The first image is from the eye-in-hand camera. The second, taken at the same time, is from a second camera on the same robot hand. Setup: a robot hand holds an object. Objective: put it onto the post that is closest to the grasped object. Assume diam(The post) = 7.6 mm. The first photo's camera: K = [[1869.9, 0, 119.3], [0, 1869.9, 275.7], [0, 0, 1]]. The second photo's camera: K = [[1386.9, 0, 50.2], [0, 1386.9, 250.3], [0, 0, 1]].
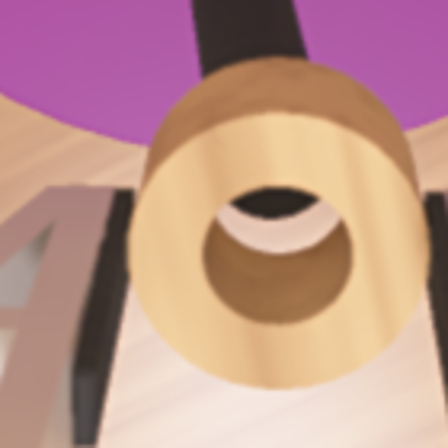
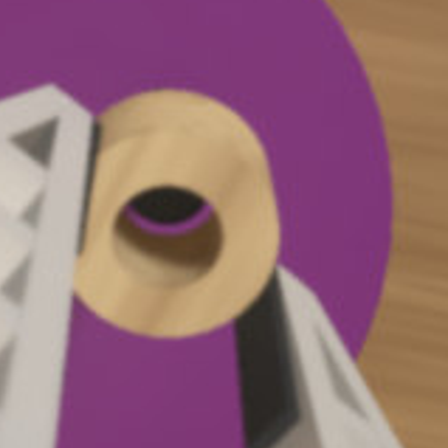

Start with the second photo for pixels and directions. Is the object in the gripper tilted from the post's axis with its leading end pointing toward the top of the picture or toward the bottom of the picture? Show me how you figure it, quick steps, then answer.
Leading end at (167, 187)
10 mm back along its center line: (167, 231)
If it were straight, that would be at (169, 208)
The difference has a component of 23.9 px toward the bottom of the picture
At about 12.74 px/mm, that's 23.9 / 12.74 = 1.9 mm
Its back end leans asin(1.9 / 10) = 11° that way, so its leading end points toward the top of the picture
=> up
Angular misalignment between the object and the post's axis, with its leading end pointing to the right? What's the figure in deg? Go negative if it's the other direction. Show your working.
Leading end at (167, 187)
10 mm back along its center line: (167, 231)
If it were straight, that would be at (169, 208)
The difference has a component of 2.3 px to the left
At about 13.01 px/mm, that's 2.3 / 13.01 = 0.2 mm
Its back end leans asin(0.2 / 10) = 1° that way, so its leading end points to the right
=> 1
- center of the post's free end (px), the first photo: (276, 175)
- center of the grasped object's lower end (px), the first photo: (278, 188)
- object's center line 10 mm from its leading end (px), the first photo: (277, 248)
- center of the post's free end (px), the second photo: (167, 183)
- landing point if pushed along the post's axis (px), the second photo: (167, 183)
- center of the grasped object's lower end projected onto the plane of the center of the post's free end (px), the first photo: (276, 175)
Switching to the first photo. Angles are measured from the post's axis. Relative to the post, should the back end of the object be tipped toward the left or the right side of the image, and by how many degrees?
Toward the right side, 4 degrees
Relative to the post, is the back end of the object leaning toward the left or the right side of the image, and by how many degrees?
Toward the left side, 4 degrees
